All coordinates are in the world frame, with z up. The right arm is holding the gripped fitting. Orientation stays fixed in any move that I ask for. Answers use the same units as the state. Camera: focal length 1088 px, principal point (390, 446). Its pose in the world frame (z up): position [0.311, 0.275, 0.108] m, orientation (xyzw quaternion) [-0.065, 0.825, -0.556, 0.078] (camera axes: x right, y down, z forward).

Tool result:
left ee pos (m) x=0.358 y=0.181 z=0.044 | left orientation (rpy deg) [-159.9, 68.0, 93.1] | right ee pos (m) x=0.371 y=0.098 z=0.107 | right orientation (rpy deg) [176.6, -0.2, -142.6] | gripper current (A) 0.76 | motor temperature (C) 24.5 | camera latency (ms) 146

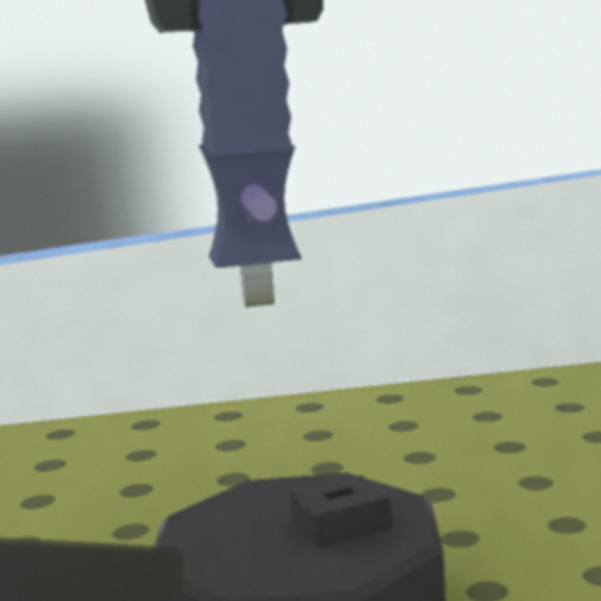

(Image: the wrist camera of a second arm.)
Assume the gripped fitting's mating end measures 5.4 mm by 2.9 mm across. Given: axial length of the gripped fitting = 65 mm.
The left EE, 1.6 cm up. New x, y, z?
x=0.358 y=0.181 z=0.060
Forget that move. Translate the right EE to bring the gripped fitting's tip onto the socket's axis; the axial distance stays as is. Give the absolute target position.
x=0.359 y=0.097 z=0.107
